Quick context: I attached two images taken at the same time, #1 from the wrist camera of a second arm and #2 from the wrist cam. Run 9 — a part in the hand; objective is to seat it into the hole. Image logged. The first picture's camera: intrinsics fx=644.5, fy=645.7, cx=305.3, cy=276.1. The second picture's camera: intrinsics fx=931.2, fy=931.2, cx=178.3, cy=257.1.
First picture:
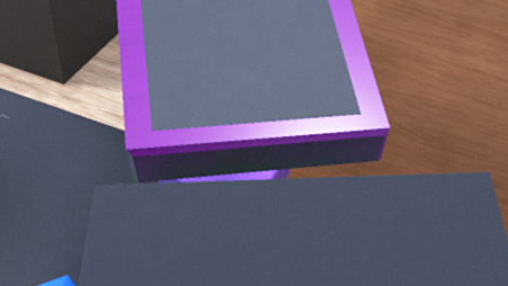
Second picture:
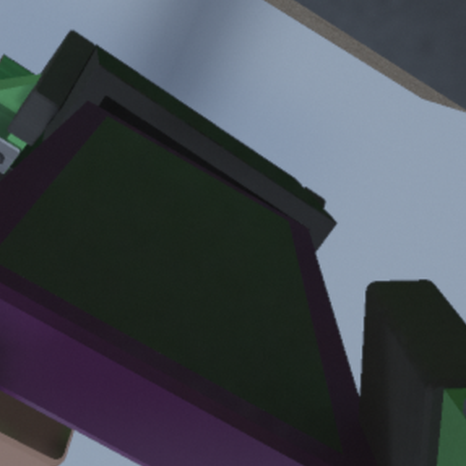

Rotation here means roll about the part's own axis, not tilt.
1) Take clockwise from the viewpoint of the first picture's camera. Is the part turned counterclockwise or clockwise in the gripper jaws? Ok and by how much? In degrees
31.0° counterclockwise
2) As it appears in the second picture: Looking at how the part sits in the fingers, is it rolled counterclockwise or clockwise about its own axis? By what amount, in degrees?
31.0° clockwise
